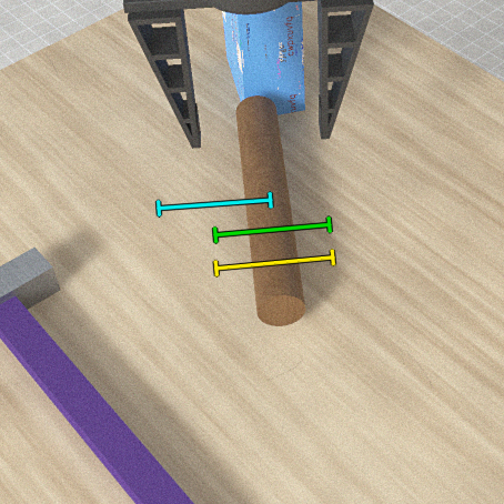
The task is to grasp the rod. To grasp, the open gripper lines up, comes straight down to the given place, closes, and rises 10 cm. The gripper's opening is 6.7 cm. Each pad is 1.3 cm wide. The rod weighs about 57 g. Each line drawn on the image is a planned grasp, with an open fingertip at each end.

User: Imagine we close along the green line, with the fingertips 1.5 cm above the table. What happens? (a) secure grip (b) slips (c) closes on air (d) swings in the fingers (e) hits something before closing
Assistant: a
